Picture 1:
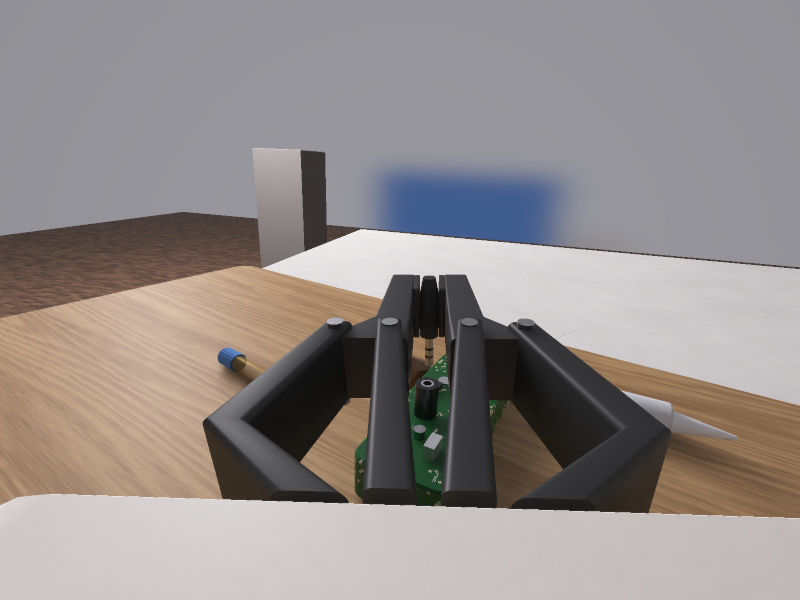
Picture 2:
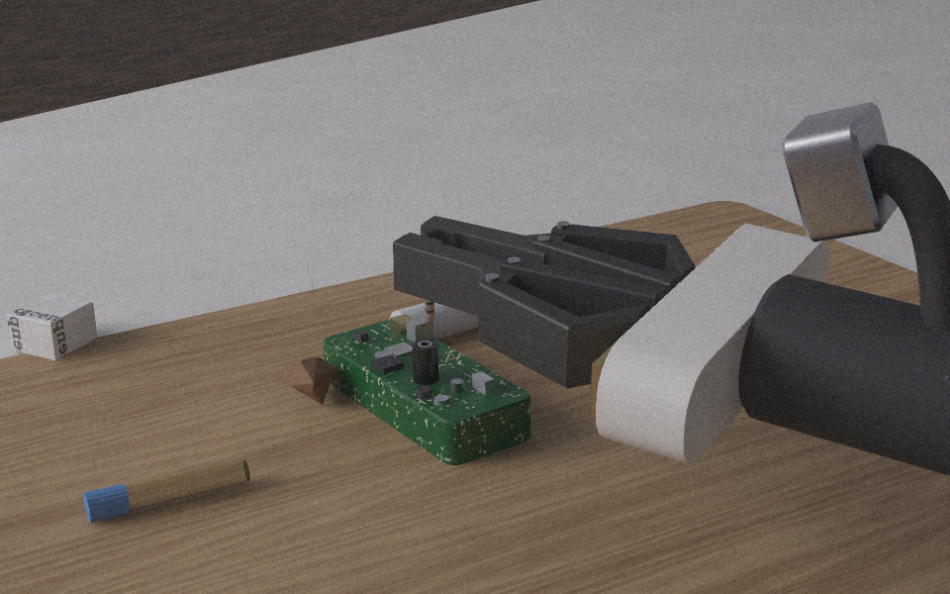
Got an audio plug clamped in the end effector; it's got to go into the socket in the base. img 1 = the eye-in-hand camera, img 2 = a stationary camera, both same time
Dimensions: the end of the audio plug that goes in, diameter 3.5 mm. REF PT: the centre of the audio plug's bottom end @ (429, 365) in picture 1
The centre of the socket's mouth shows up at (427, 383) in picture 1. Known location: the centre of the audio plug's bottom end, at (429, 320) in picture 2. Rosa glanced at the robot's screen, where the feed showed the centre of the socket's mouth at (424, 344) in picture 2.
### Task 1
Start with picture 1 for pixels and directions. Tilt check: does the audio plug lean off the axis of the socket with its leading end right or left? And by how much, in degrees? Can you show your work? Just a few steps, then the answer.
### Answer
Leading end at (429, 365)
30 mm back along its center line: (429, 297)
If it were straight, that would be at (434, 296)
The difference has a component of 4.7 px left
At about 2.61 px/mm, that's 4.7 / 2.61 = 1.8 mm
Its tail end leans asin(1.8 / 30) = 3° that way, so its leading end points right
Answer: 3° right
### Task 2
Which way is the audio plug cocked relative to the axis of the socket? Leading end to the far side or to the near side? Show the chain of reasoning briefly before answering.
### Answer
Leading end at (429, 365)
30 mm back along its center line: (429, 297)
If it were straight, that would be at (434, 296)
The difference has a component of 1.6 px to the near side
At about 0.84 px/mm, that's 1.6 / 0.84 = 1.9 mm
Its tail end leans asin(1.9 / 30) = 4° that way, so its leading end points to the far side
Answer: far side
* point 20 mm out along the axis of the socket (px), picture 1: (430, 340)
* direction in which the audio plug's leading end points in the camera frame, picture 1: [0.02, 0.93, 0.37]
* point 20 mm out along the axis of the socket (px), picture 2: (423, 295)
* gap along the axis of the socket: 10.2 mm
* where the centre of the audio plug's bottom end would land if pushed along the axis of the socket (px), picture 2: (430, 345)
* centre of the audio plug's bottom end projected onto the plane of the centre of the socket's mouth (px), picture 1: (427, 386)
